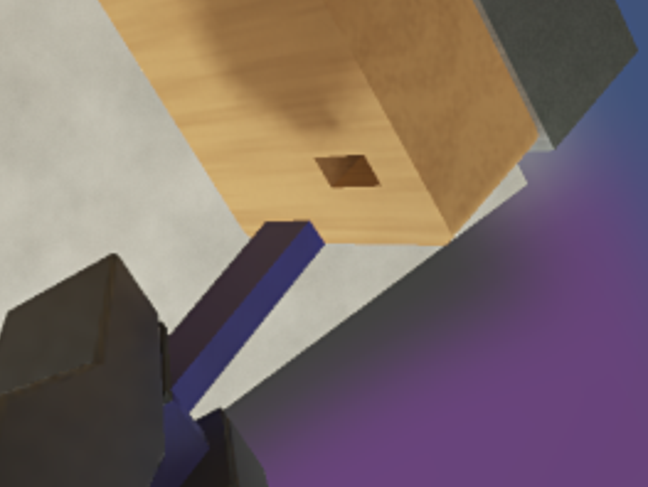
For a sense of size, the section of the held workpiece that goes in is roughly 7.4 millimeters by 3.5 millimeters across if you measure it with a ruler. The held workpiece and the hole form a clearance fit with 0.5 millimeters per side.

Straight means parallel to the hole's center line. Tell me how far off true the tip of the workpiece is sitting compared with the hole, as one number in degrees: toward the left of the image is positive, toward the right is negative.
4°
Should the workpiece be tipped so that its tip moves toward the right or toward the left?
Its tip should move toward the right.
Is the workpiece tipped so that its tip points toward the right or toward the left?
Its tip points toward the left.
